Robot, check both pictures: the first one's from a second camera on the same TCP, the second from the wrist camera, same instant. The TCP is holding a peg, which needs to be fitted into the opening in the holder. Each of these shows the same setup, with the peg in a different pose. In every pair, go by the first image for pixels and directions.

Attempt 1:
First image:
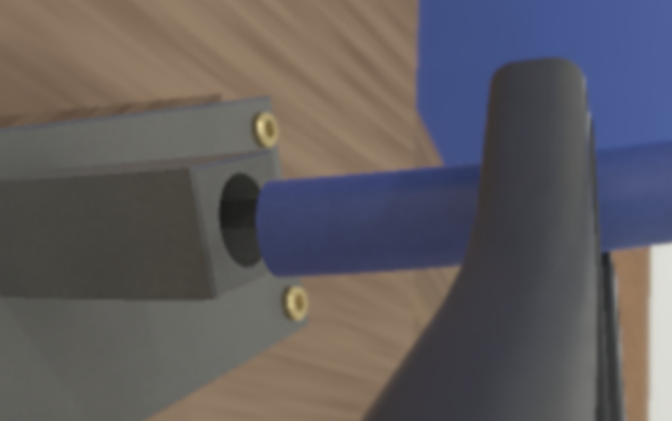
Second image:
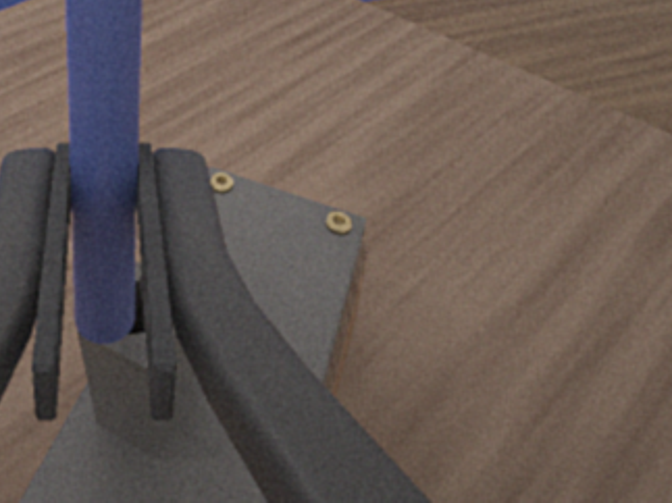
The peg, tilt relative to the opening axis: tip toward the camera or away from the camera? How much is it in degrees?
toward, 9 deg
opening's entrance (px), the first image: [245, 220]

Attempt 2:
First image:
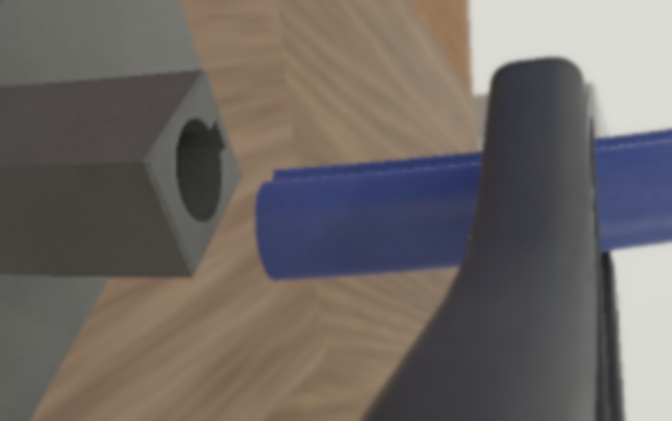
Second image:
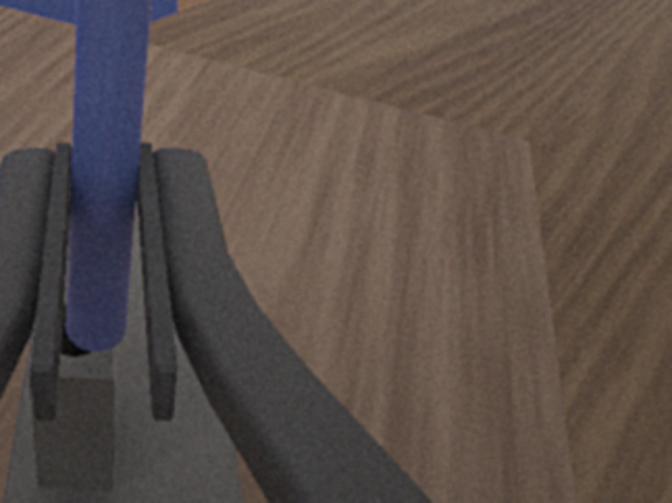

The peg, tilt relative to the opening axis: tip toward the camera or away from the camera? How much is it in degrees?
toward, 5 deg
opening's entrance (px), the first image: [200, 170]
